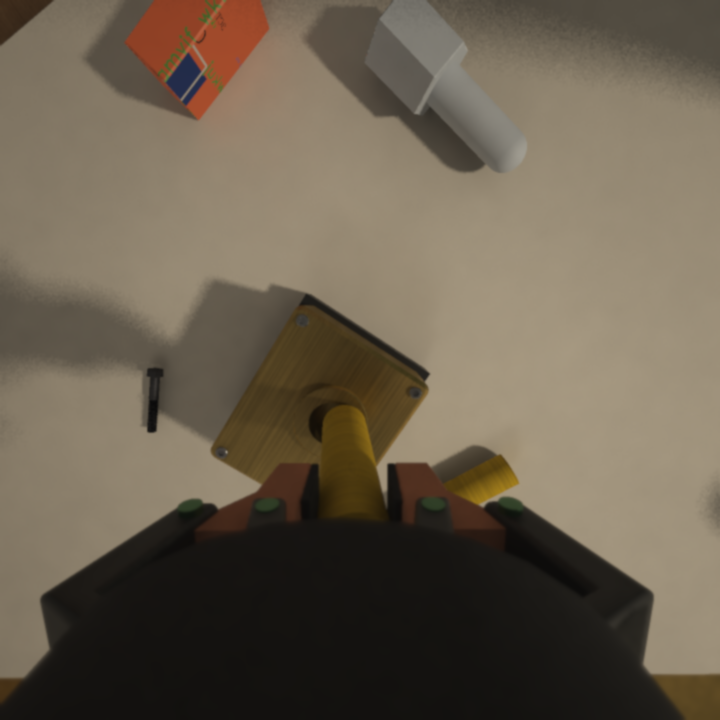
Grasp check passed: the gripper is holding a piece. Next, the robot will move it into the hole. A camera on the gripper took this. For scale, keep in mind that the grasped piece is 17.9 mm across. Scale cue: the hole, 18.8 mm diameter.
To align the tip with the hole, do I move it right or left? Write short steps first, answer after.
Tip at (344, 425), hole at (330, 424)
Gap along the axis ≈ 1.9 mm
Pushed straight in, it lands at (344, 423)
Its miss has a component of 13.7 px right
Scale that way ≈ 2.36 px/mm
Offset = 13.7 / 2.36 = 5.8 mm
Final answer: left

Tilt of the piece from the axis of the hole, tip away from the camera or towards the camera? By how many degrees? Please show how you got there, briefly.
Tip at (344, 425)
50 mm back along its center line: (350, 498)
If it were straight, that would be at (336, 487)
The difference has a component of 8.0 px away from the camera
At about 3.33 px/mm, that's 8.0 / 3.33 = 2.4 mm
Its rear end leans asin(2.4 / 50) = 3° that way, so its tip points towards the camera
Final answer: 3 degrees towards

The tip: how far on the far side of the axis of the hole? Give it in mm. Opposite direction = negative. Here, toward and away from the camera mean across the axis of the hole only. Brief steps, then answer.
Tip at (344, 425), hole at (330, 424)
Gap along the axis ≈ 1.9 mm
Pushed straight in, it lands at (344, 423)
Its miss has a component of 3.1 px towards the camera
Scale that way ≈ 2.25 px/mm
Offset = 3.1 / 2.25 = 1.4 mm
Final answer: -1.4

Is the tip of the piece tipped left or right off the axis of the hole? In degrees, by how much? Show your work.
Tip at (344, 425)
50 mm back along its center line: (350, 498)
If it were straight, that would be at (336, 487)
The difference has a component of 16.5 px right
At about 3.61 px/mm, that's 16.5 / 3.61 = 4.6 mm
Its rear end leans asin(4.6 / 50) = 5° that way, so its tip points left
Final answer: 5 degrees left
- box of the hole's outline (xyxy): [308, 402, 352, 445]
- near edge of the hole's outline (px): (334, 403)
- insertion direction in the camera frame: [0.00, -0.18, 0.98]
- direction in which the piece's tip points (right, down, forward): [-0.08, -0.24, 0.97]
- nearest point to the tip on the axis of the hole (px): (330, 425)
